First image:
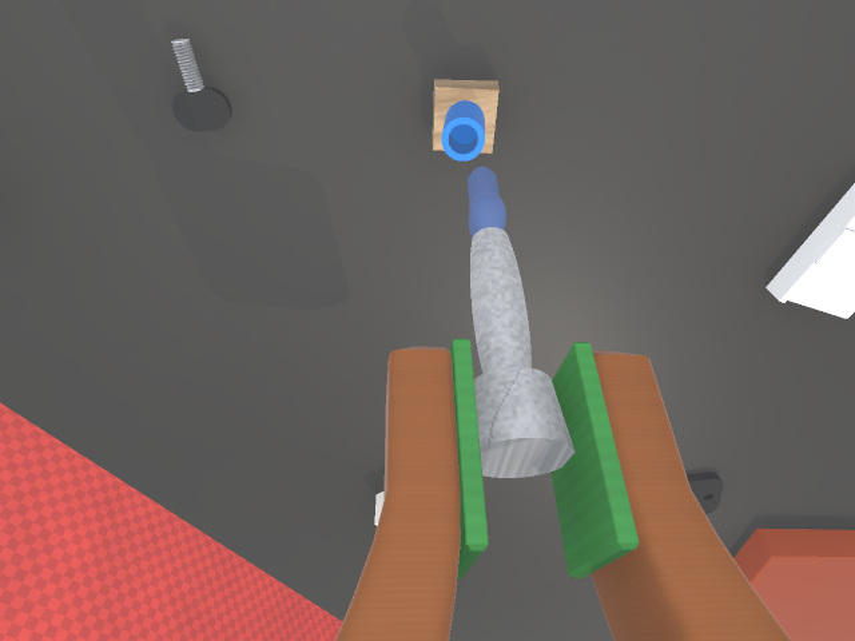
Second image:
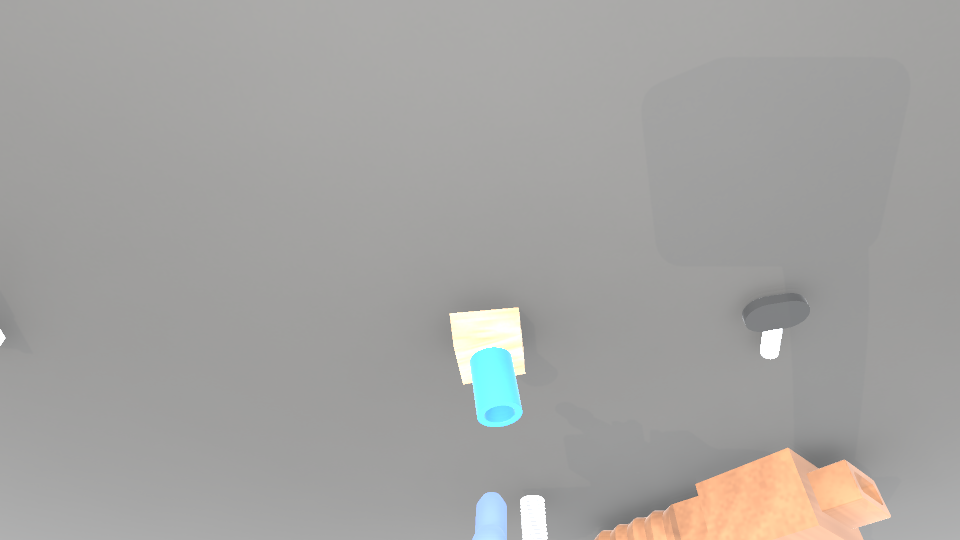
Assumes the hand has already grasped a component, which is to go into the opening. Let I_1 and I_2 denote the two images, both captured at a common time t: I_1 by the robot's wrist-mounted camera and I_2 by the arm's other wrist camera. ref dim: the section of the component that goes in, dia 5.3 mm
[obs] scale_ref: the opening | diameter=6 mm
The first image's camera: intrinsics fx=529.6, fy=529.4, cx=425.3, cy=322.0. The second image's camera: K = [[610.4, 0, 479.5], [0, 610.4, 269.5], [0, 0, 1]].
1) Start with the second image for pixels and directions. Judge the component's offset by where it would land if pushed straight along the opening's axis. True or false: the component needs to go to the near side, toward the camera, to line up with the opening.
False
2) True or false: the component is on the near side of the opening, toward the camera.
True
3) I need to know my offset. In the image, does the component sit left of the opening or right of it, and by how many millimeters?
Left of it, 3.8 mm
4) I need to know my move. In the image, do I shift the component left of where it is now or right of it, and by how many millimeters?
Right of it, 3.8 mm
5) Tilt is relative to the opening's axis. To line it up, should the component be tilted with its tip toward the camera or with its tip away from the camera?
Tilt it 18° with its tip toward the camera.
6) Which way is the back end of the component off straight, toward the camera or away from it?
Toward the camera, by 18°.
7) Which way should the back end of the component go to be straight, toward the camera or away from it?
Away from the camera, by 18°.
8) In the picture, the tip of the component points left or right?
right
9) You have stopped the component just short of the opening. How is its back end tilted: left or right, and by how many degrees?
Left, 7°
